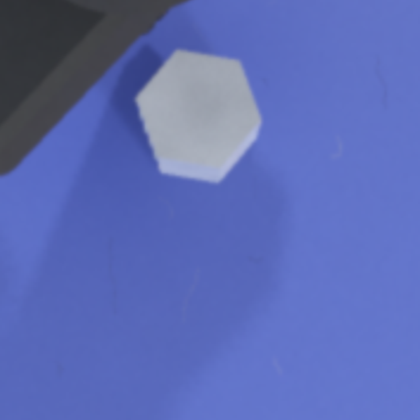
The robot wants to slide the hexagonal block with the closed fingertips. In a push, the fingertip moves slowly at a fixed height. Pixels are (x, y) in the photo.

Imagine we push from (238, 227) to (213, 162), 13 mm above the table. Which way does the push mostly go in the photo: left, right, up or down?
up

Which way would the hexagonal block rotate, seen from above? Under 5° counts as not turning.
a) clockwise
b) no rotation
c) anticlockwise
b
